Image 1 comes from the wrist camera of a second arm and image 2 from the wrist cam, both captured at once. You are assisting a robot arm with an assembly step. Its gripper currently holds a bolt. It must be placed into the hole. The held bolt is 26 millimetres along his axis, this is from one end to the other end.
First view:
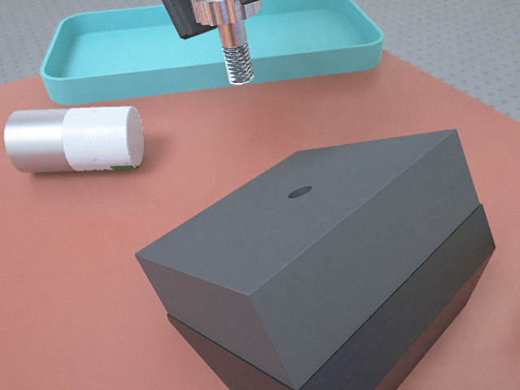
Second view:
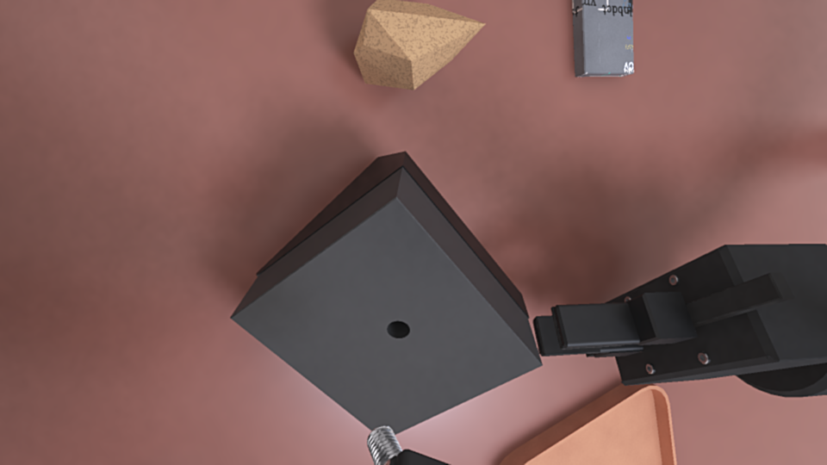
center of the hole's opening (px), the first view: [300, 192]
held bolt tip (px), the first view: [241, 79]
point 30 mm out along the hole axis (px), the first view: [262, 106]
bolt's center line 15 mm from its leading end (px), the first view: [232, 31]
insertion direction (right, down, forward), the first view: [0.41, 0.88, 0.26]
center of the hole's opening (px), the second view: [398, 329]
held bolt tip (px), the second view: [380, 437]
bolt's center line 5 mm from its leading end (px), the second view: [385, 450]
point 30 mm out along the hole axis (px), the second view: [390, 400]
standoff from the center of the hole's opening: 40.0 mm
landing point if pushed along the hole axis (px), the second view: [393, 335]
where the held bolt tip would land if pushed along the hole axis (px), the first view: [292, 193]
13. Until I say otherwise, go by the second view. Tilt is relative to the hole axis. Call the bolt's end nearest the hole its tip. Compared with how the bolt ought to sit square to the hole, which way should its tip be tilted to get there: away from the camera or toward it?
Toward it
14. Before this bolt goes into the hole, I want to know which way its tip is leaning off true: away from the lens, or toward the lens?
Away from the lens
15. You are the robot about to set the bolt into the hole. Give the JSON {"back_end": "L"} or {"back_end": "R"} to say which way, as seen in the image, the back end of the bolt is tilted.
{"back_end": "R"}
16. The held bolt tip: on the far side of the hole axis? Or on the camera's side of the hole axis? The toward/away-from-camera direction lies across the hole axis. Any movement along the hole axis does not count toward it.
far side
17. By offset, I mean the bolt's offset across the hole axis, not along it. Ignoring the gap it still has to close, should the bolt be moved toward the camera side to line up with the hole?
Yes
